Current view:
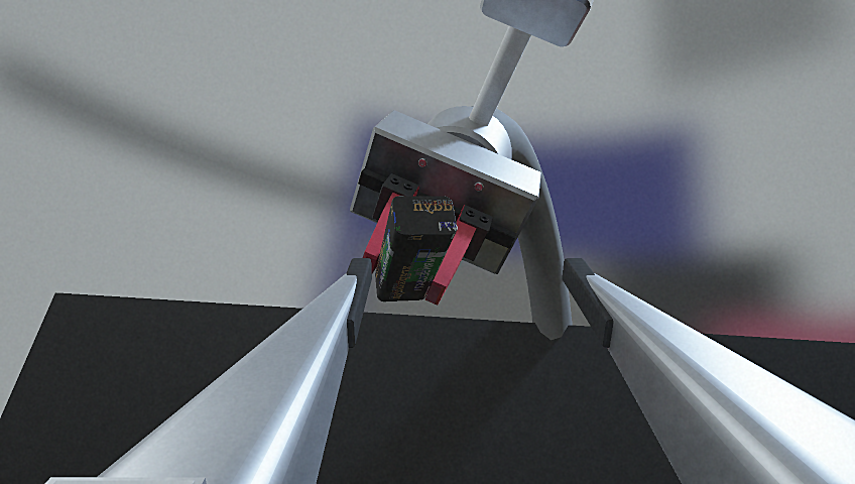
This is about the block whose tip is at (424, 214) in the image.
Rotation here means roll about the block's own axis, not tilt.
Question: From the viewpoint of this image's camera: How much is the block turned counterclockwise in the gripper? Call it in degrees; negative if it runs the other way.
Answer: 28.3
